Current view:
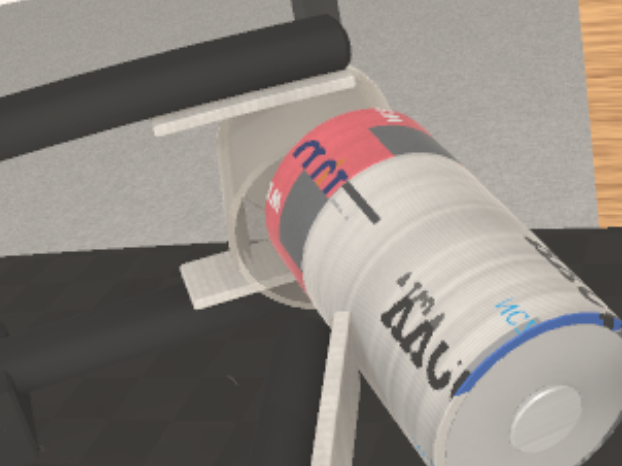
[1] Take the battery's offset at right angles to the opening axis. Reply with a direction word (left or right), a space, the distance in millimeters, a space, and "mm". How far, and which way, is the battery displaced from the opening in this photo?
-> right 5.8 mm
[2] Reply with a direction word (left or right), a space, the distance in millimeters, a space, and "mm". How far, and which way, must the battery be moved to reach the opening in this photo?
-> left 5.8 mm
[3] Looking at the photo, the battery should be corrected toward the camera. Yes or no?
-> No
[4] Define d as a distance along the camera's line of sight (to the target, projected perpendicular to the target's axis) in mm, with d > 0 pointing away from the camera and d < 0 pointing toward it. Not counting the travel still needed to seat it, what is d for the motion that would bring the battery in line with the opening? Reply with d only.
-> 7.7
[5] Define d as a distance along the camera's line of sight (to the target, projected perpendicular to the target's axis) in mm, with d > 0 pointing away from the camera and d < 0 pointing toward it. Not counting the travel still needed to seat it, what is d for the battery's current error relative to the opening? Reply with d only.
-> -7.7
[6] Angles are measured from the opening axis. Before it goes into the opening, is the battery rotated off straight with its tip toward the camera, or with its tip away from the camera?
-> It's rotated with its tip toward the camera.
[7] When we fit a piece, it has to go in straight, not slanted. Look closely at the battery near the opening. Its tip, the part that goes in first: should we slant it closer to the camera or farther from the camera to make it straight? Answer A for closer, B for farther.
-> B
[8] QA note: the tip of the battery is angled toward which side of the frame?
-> Left
